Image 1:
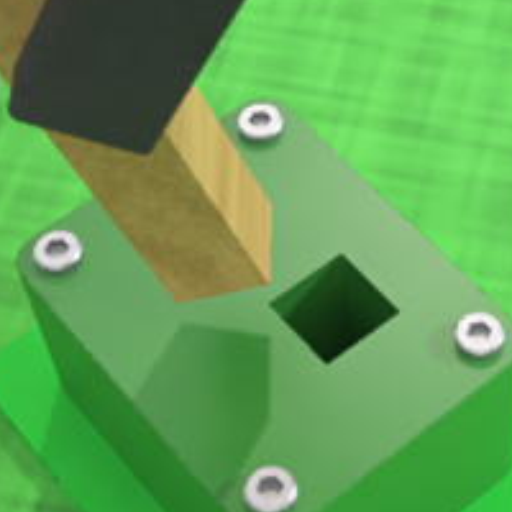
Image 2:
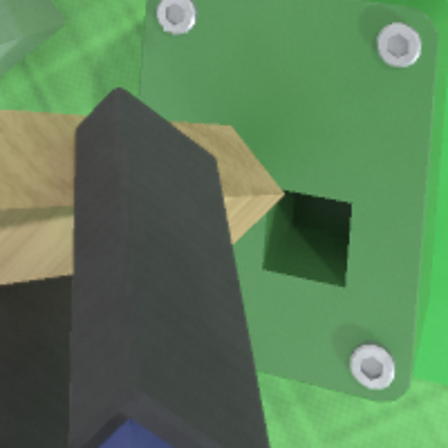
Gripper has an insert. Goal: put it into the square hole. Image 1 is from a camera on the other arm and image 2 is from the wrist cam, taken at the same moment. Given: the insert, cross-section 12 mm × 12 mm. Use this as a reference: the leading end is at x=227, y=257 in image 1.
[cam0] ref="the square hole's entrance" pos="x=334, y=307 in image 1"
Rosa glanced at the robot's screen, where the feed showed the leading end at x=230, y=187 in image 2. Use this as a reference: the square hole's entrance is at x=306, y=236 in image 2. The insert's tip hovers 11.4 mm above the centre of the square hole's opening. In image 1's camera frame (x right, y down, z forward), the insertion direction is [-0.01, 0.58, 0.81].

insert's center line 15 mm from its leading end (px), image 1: x=177, y=186
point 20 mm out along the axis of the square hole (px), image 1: x=324, y=217
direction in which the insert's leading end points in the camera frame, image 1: [0.28, 0.56, 0.78]
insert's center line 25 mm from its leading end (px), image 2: x=146, y=190
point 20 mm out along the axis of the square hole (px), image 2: x=279, y=281
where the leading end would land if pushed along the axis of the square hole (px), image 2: x=248, y=168
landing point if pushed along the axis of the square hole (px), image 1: x=236, y=307
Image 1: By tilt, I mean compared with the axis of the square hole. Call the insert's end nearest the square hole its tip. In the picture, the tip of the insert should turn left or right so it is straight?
left
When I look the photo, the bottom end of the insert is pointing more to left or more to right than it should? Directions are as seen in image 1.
right
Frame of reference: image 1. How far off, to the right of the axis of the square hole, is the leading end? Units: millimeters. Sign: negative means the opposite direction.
-12
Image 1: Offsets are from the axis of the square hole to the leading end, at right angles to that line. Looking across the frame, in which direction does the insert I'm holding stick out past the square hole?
To the left.
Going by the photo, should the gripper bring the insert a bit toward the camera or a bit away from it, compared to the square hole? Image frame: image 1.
A bit toward the camera, 2 mm.
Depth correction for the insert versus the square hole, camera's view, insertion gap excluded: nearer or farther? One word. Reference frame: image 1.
nearer
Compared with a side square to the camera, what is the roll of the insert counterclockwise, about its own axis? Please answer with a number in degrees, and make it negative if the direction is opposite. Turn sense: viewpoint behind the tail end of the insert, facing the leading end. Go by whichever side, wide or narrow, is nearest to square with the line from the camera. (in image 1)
-29.7
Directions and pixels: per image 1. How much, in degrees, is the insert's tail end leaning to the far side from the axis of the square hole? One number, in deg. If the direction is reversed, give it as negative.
3.5
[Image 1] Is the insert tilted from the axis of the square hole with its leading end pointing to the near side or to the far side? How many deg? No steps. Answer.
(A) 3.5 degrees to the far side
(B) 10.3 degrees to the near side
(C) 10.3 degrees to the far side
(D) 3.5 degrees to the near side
D
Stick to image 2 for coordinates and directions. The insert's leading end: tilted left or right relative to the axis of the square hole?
right
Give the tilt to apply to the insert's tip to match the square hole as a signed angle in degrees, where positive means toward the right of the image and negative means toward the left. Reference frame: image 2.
-10.8°
